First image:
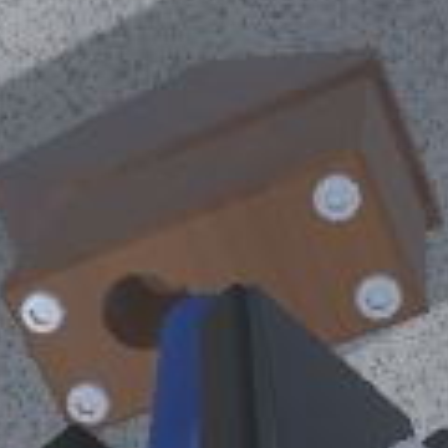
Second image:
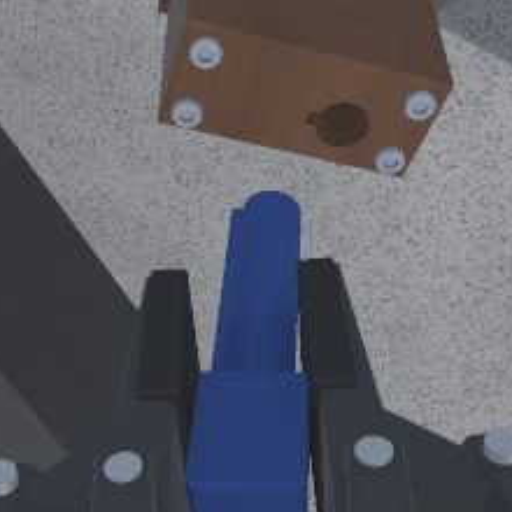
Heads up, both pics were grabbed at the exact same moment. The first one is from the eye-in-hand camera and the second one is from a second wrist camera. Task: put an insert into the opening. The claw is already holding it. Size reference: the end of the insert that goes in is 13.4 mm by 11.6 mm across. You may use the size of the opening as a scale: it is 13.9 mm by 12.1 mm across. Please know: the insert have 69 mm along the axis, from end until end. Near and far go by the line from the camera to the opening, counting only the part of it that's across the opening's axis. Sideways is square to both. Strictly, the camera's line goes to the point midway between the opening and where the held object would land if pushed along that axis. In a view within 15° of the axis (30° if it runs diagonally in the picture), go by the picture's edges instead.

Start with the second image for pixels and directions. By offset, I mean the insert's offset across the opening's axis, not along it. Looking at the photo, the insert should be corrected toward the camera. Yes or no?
No
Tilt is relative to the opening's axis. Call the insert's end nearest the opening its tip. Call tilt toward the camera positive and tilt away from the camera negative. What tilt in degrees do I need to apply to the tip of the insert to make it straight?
+5°
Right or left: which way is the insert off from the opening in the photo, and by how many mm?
Left, 15.6 mm
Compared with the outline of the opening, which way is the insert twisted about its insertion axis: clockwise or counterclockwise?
It's twisted counterclockwise.
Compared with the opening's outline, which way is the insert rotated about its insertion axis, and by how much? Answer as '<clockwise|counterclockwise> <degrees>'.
counterclockwise 20
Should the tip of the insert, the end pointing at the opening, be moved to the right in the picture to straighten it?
No
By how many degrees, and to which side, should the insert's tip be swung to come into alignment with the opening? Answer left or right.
4 degrees, left
